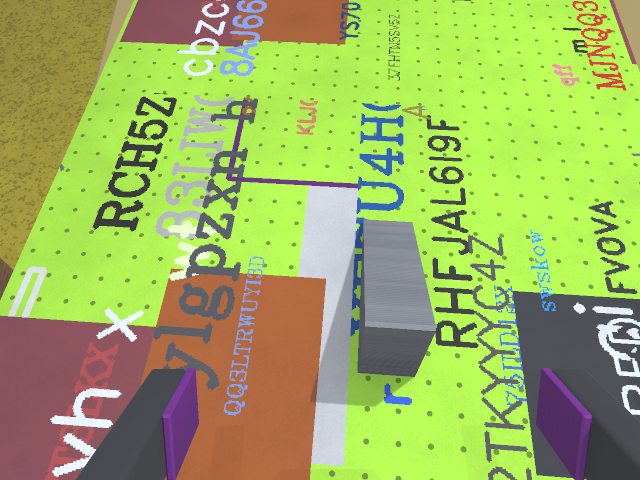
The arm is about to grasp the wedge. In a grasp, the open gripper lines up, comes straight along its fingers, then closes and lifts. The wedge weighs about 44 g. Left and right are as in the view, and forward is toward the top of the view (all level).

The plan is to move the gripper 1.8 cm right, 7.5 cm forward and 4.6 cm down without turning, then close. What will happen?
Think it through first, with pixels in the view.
Open fingertips: (293, 235) and (501, 234)
Their height above the table: 4.2 cm
Way in: clear.
Between the pads: nothing. They close 0.8 cm to the side of it.
Answer: The fingers miss it, and close on air.

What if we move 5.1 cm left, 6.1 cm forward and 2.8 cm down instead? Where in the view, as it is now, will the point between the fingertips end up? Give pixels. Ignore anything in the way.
(205, 241)

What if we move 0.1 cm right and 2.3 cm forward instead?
(366, 305)

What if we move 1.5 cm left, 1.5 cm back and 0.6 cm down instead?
(304, 466)

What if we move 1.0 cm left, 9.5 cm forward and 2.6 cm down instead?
(323, 161)
